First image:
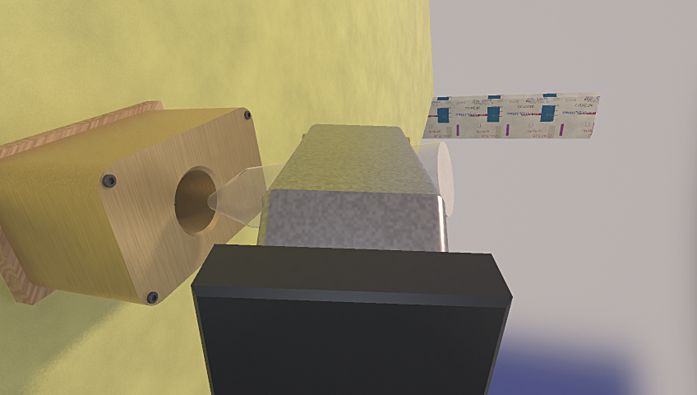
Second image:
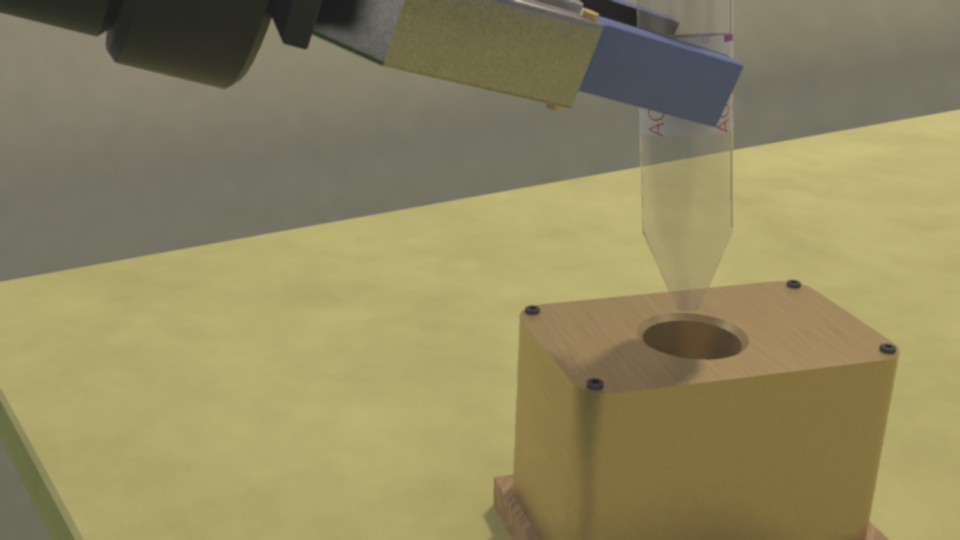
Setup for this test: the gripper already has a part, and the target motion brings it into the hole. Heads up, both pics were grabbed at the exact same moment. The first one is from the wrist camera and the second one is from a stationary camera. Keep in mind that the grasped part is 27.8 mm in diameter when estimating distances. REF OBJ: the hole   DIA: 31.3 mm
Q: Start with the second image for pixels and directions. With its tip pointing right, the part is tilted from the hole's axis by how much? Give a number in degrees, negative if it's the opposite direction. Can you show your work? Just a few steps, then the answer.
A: Tip at (688, 308)
50 mm back along its center line: (686, 150)
If it were straight, that would be at (703, 154)
The difference has a component of 18.1 px left
At about 3.37 px/mm, that's 18.1 / 3.37 = 5.4 mm
Its tail end leans asin(5.4 / 50) = 6° that way, so its tip points right
Answer: 6
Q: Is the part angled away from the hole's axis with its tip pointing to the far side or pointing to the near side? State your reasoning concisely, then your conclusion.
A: If it were straight, the part would be seen about 67° from end-on
It's seen about 74° from end-on
Its tail end leans 74 - 67 = 7° to the far side, so its tip points to the near side
Answer: Near side
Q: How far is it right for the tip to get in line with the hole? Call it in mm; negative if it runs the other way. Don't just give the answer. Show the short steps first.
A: Tip at (688, 308), hole at (692, 335)
Gap along the axis ≈ 8.9 mm
Pushed straight in, it lands at (685, 334)
Its miss has a component of 6.9 px left
Scale that way ≈ 3.21 px/mm
Offset = 6.9 / 3.21 = 2.1 mm
Answer: 2.1
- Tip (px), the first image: (212, 201)
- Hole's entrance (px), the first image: (200, 201)
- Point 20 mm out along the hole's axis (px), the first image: (234, 203)
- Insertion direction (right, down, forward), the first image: [-0.94, -0.05, 0.33]
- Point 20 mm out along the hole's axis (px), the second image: (698, 276)
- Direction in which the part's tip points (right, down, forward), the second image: [0.06, 0.97, 0.23]
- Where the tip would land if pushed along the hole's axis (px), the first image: (197, 201)
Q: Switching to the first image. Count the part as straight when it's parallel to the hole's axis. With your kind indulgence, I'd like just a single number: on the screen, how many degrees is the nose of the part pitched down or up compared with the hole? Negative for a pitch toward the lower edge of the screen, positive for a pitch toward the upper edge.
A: -7°
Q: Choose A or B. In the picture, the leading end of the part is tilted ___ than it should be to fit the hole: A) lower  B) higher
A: A
